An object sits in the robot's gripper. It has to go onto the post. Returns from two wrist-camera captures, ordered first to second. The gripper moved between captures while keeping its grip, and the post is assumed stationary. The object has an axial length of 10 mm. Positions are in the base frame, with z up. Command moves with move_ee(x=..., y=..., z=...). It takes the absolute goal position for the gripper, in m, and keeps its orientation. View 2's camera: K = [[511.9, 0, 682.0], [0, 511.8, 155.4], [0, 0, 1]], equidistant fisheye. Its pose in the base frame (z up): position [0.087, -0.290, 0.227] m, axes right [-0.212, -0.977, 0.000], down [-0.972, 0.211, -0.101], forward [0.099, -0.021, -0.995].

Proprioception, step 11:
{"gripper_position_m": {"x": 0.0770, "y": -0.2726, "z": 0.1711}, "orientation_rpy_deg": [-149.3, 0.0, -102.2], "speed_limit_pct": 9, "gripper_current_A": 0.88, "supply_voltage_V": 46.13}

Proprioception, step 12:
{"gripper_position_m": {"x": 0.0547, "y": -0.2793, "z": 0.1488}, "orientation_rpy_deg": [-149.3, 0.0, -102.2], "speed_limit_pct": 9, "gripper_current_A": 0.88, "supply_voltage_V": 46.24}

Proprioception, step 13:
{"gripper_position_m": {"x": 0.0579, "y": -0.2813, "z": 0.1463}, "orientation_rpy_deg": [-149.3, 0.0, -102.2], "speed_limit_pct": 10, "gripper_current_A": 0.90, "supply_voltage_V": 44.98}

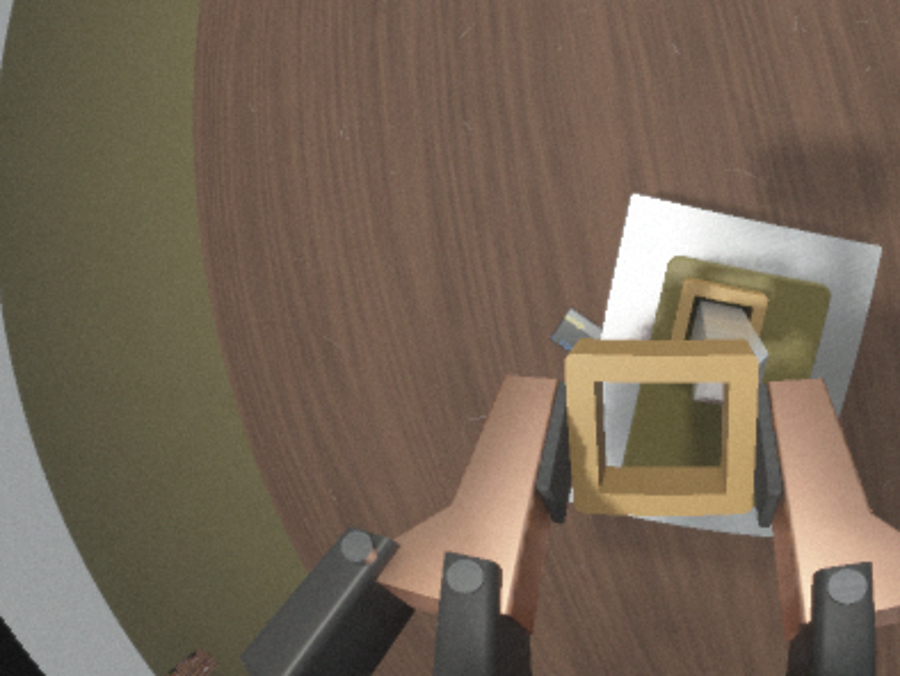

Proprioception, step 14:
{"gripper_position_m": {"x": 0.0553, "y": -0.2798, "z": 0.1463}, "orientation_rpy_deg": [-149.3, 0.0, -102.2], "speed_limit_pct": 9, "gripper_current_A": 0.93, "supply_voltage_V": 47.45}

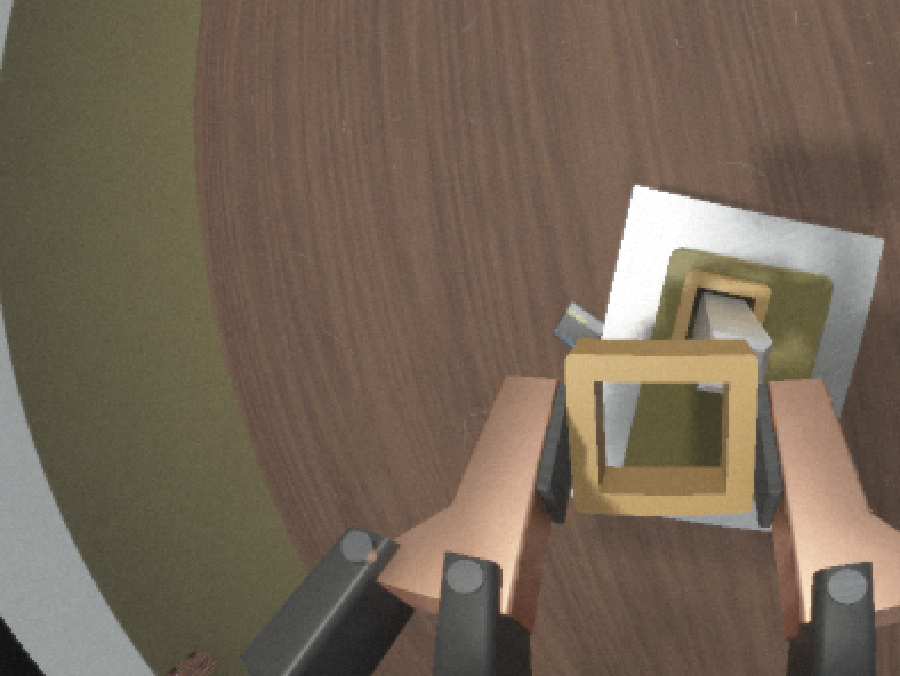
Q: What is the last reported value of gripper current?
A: 0.93 A
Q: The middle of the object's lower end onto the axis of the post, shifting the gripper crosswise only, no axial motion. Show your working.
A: Now at {"x": 0.0553, "y": -0.2798, "z": 0.1463}
Move by {"x": -0.0050, "y": -0.0149, "z": 0.0000}
x: 0.0553 - 0.0050 = 0.0503
y: -0.2798 - 0.0149 = -0.2947
z: 0.1463 + 0.0000 = 0.1463
Answer: move_ee(x=0.0503, y=-0.2947, z=0.1463)
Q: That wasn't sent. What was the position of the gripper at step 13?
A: {"x": 0.0579, "y": -0.2813, "z": 0.1463}
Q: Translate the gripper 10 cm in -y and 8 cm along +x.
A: move_ee(x=0.1353, y=-0.3798, z=0.1463)
